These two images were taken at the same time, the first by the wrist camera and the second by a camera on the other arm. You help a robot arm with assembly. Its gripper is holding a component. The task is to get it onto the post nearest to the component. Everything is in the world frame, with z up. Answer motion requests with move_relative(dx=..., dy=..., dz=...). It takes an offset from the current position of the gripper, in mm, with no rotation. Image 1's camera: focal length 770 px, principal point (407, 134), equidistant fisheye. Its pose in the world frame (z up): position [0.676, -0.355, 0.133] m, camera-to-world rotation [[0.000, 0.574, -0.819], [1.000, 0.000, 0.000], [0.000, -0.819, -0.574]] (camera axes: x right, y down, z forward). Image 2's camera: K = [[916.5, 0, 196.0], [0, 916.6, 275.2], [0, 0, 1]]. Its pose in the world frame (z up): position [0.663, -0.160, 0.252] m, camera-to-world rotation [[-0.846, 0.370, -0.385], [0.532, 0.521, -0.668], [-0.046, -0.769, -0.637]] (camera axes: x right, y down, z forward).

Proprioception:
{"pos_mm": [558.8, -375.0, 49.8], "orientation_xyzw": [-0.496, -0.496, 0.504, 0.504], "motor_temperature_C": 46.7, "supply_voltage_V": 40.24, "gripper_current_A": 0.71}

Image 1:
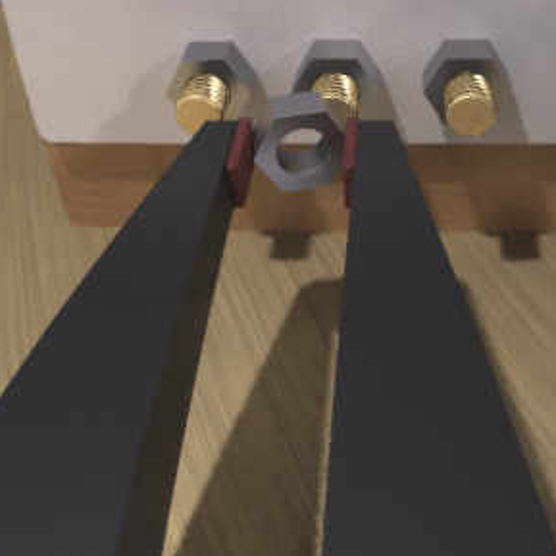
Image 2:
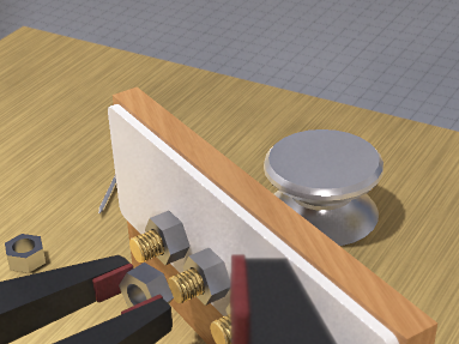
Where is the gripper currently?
[558.8, -375.0, 49.8]
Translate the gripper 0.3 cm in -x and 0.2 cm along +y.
move_relative(dx=-3.0, dy=2.0, dz=0.0)
